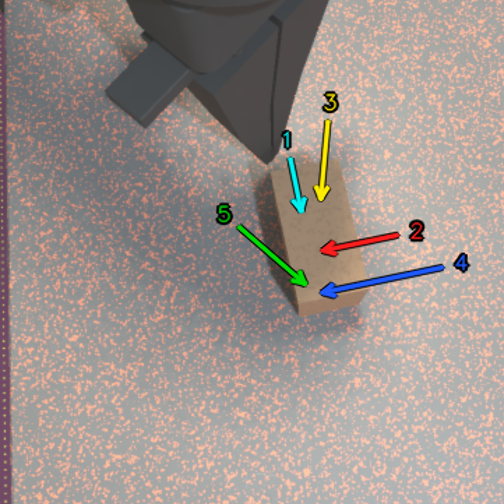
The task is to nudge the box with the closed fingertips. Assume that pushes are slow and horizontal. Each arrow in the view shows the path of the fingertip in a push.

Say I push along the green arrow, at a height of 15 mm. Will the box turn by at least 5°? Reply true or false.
true
